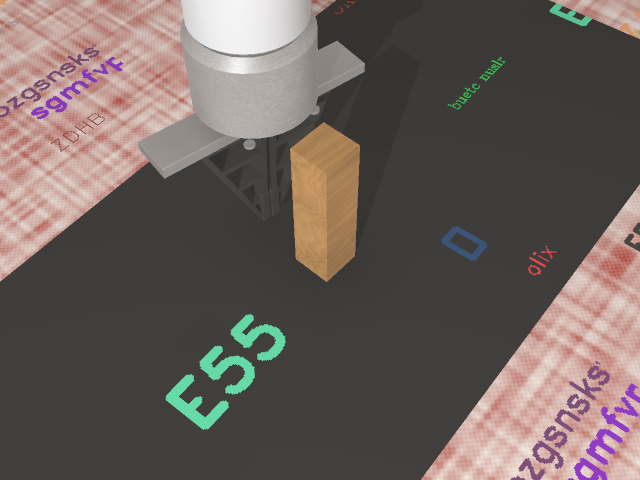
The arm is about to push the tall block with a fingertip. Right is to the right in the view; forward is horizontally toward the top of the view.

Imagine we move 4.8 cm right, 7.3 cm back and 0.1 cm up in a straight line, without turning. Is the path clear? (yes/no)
no
